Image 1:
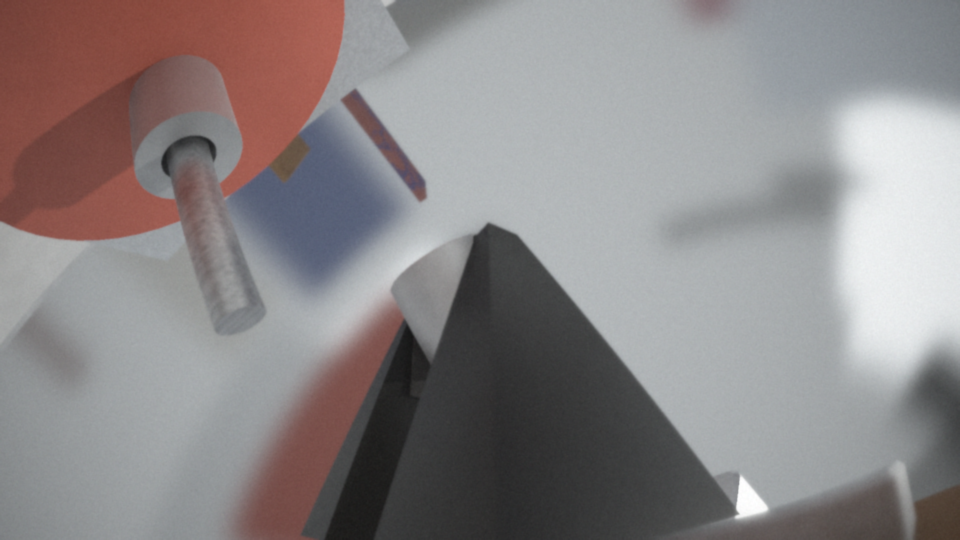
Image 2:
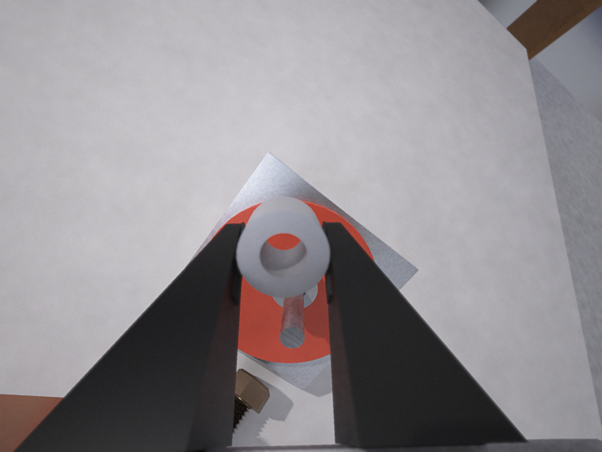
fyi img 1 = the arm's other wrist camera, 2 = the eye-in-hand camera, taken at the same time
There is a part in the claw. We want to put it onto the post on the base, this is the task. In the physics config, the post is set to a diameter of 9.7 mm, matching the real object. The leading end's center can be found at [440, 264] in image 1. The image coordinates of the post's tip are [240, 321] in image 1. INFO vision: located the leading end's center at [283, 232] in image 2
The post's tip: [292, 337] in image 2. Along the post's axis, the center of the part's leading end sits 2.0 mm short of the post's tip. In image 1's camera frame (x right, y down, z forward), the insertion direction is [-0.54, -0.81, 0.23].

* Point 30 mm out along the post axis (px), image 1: [323, 487]
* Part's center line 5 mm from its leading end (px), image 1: [452, 283]
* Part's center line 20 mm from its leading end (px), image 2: [283, 253]
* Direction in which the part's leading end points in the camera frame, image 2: [-0.06, -0.27, 0.96]
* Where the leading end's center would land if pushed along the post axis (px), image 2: [284, 230]
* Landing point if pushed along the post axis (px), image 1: [436, 256]

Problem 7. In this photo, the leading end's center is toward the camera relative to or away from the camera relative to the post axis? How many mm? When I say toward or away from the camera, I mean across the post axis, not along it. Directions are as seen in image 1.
Away, 19.8 mm

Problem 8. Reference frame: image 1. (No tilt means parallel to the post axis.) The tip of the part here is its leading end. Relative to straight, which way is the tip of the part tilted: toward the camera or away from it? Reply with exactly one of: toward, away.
toward

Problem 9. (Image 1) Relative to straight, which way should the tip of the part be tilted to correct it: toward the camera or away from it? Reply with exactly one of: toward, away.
away

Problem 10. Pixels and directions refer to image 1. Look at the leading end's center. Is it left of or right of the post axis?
Right

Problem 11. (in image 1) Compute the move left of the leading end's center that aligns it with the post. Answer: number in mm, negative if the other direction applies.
38.8
